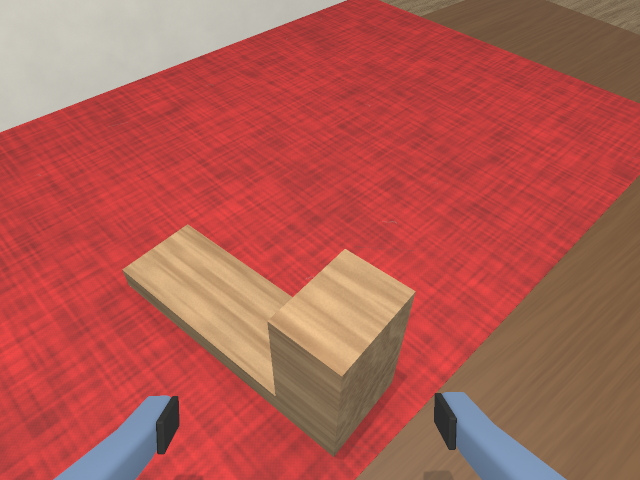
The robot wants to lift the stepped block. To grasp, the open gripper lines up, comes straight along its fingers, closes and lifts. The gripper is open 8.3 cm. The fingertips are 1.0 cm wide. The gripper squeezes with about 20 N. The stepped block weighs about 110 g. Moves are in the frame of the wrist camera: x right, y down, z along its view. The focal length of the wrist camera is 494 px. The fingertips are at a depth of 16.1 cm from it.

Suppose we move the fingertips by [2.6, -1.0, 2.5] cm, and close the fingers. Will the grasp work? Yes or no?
No
